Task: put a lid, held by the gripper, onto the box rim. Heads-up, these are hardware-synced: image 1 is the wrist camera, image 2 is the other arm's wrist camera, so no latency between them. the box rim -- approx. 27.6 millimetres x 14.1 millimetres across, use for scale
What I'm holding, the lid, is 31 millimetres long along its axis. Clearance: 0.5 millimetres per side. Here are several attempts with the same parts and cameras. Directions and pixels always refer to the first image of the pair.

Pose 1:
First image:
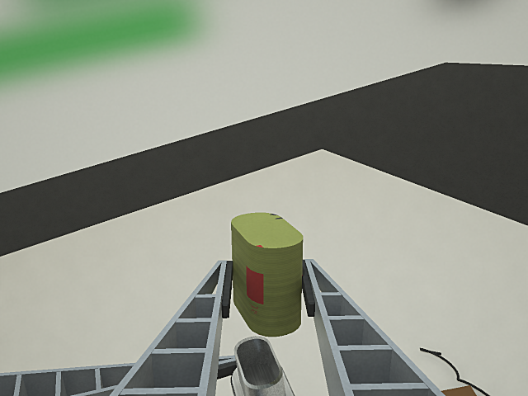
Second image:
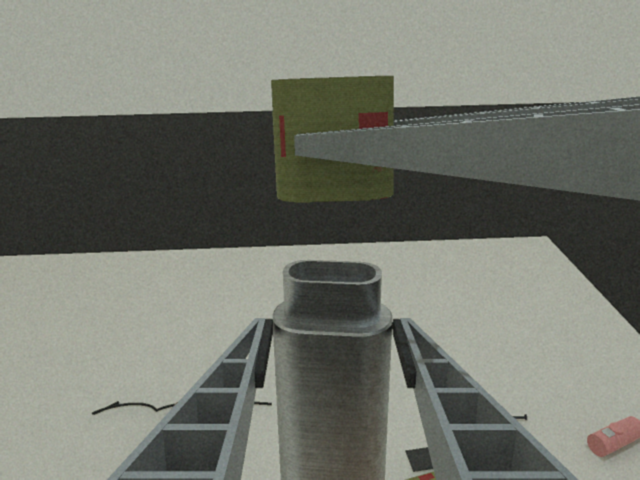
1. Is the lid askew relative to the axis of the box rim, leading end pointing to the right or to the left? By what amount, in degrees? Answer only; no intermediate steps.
7.4° left
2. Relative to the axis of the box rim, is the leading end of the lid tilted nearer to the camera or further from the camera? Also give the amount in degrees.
3.4° nearer
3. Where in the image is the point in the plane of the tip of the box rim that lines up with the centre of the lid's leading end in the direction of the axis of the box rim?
(272, 356)
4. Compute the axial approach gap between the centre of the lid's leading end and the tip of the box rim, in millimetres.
20.3

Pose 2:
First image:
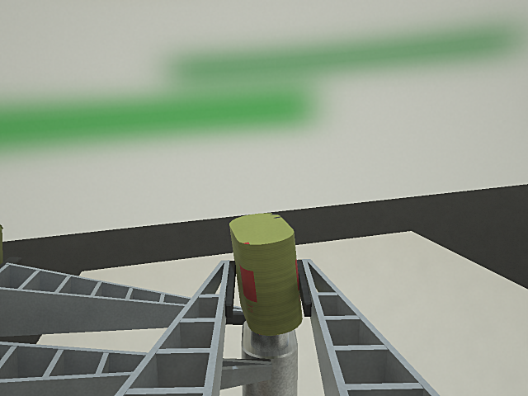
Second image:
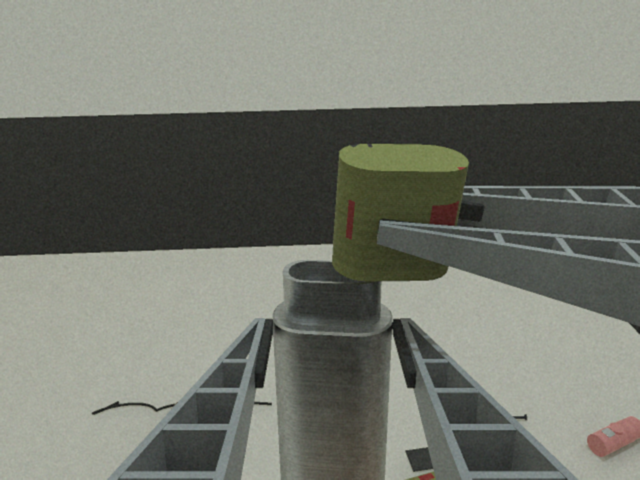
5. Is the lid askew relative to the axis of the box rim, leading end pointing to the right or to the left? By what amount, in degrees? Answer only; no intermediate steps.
5.8° right
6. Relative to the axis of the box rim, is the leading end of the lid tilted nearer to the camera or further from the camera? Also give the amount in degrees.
4.3° further
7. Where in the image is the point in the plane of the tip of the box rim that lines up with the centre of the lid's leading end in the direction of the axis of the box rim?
(270, 319)
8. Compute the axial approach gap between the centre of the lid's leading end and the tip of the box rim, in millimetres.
3.2
